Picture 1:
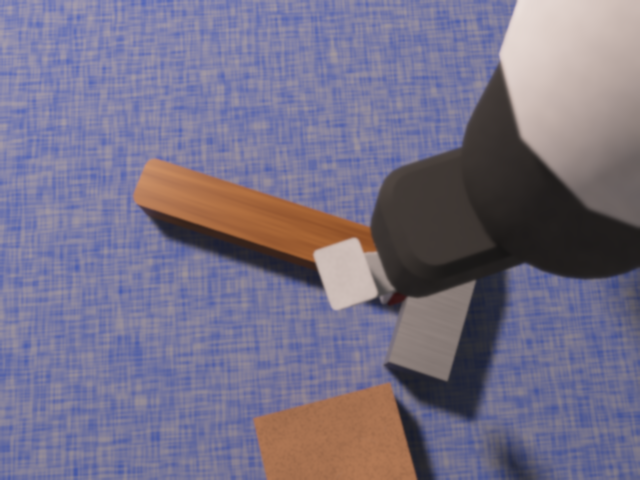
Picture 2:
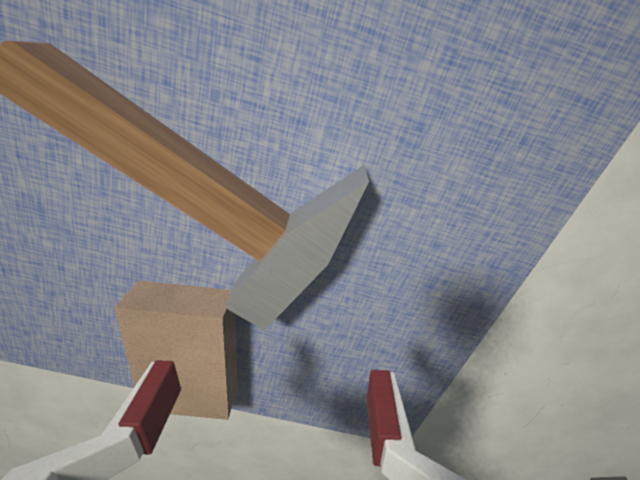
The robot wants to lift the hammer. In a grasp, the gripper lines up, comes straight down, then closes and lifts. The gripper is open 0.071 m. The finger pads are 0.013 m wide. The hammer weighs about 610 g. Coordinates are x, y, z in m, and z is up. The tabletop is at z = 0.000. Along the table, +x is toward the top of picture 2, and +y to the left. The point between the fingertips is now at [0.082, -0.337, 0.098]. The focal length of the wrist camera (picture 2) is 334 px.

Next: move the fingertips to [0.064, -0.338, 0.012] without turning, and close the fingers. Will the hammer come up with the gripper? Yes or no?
No
